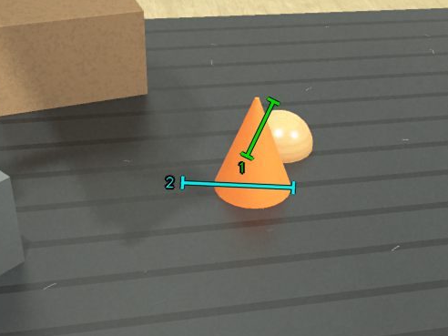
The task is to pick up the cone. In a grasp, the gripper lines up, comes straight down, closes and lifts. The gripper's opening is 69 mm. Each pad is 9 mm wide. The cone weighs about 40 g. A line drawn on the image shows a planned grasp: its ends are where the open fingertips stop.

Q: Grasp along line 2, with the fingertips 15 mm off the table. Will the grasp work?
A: No.
